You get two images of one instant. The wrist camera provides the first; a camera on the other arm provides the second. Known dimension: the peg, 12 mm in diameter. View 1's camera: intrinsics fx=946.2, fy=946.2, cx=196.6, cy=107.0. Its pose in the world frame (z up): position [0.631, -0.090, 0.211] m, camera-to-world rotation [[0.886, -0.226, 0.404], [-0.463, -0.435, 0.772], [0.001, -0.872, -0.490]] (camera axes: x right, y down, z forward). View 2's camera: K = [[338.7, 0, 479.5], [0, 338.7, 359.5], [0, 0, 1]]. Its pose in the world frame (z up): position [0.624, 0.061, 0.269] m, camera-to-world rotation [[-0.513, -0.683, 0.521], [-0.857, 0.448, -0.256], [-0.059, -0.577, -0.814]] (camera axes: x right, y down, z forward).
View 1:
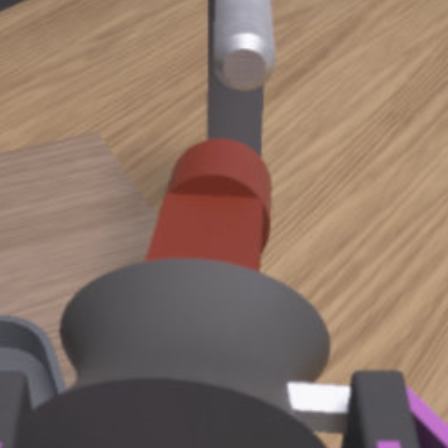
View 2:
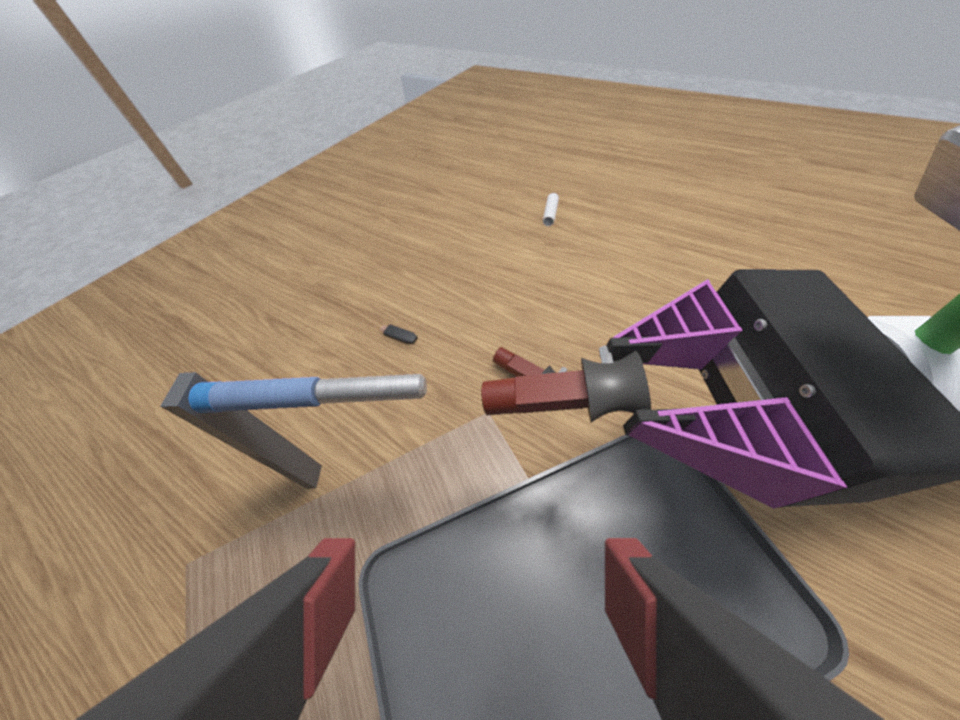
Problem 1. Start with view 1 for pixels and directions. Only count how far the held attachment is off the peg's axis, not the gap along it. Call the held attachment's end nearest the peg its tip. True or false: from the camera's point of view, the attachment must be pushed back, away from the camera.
False
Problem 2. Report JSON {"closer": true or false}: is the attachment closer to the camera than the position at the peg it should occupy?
{"closer": false}
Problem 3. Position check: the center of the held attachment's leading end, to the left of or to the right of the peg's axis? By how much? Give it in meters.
0.0042 m left
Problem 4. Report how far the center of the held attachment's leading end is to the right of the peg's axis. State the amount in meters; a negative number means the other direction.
-0.0042
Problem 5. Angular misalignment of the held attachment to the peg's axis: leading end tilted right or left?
Right
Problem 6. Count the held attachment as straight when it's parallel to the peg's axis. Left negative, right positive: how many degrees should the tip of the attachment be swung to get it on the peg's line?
-3°
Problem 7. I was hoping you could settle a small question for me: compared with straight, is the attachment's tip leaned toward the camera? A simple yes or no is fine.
No
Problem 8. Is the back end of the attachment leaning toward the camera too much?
Yes
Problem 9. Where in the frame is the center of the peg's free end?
(244, 67)
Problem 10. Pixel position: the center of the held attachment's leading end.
(220, 185)
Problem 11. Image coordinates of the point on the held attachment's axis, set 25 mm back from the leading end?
(208, 254)
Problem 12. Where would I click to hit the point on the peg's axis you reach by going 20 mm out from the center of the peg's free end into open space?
(245, 120)
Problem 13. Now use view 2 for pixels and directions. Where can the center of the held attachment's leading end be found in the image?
(485, 398)
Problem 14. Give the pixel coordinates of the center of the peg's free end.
(425, 386)
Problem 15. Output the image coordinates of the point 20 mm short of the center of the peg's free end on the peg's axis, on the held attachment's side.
(466, 383)
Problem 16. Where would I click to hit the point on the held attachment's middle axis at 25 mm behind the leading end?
(536, 393)
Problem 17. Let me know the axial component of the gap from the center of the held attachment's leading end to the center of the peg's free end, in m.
0.0284
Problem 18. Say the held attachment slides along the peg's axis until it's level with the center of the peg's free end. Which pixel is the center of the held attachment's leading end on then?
(427, 401)
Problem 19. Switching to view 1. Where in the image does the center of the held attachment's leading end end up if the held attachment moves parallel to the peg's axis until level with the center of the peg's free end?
(222, 102)
